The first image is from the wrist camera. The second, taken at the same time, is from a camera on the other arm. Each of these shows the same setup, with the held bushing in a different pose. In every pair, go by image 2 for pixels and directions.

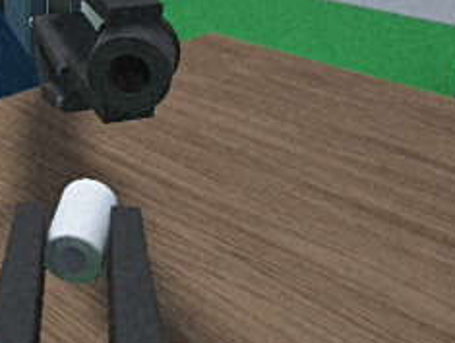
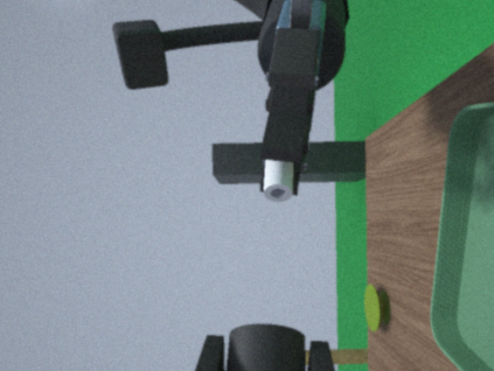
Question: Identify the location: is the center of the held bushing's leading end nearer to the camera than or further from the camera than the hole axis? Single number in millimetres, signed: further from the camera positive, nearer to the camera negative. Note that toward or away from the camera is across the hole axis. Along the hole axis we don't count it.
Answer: -0.1

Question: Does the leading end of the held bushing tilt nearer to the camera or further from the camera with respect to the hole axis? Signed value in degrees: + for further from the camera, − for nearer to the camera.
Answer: 0
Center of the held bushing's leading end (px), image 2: [278, 193]
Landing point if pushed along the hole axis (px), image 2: [272, 336]

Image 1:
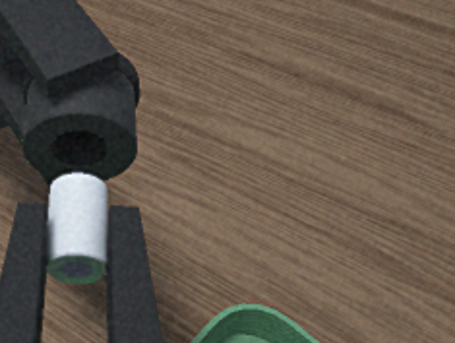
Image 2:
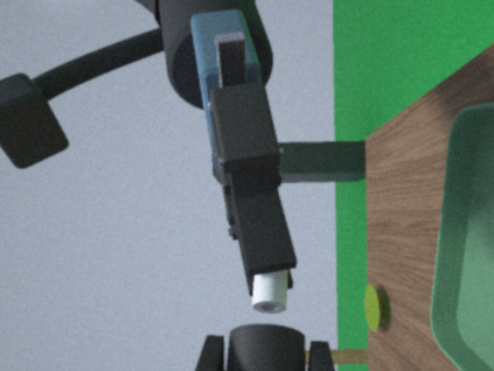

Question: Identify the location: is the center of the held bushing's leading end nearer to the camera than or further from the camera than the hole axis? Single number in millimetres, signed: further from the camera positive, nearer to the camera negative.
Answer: 0.0

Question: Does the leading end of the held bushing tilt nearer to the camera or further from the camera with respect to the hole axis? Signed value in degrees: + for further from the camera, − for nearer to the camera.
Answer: 0
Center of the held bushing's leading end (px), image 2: [269, 307]
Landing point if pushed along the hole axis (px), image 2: [268, 336]

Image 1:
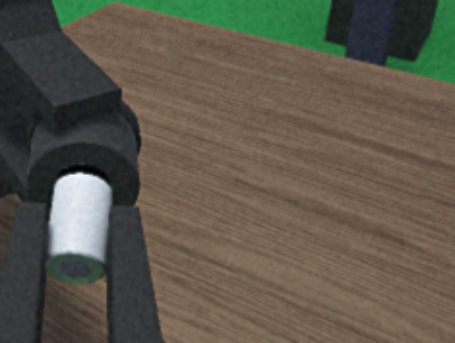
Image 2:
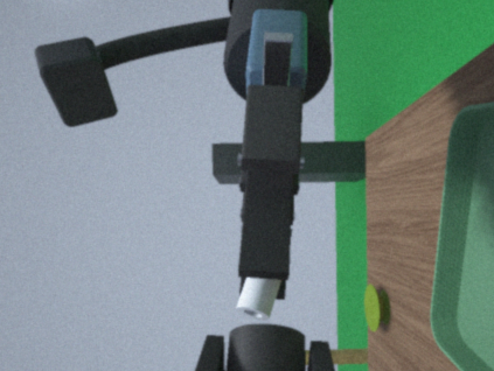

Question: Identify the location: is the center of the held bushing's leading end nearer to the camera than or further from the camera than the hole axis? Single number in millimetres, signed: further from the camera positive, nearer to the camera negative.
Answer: 0.0

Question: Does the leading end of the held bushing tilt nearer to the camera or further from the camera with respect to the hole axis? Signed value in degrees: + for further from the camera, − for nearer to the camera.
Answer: 4
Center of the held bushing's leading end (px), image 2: [252, 313]
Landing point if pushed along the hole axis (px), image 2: [251, 335]

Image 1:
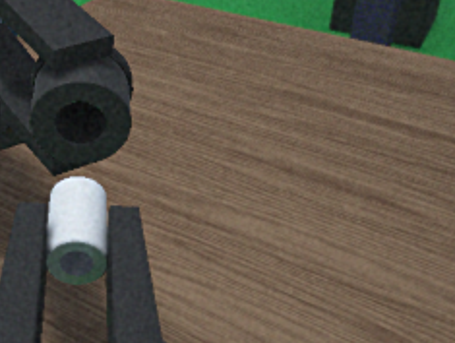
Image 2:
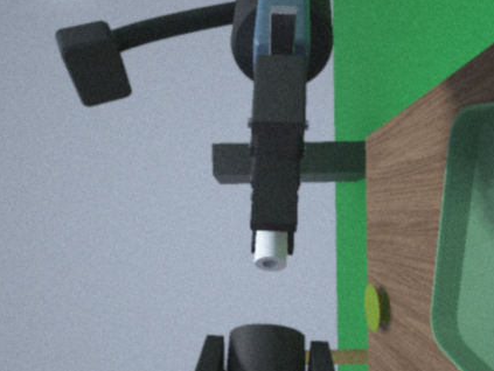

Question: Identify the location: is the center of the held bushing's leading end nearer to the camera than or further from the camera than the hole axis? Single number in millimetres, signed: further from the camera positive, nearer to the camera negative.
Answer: 0.0

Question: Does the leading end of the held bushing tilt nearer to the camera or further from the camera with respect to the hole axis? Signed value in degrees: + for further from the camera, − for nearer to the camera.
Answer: 0
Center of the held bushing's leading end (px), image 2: [270, 264]
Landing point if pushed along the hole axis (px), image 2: [267, 336]
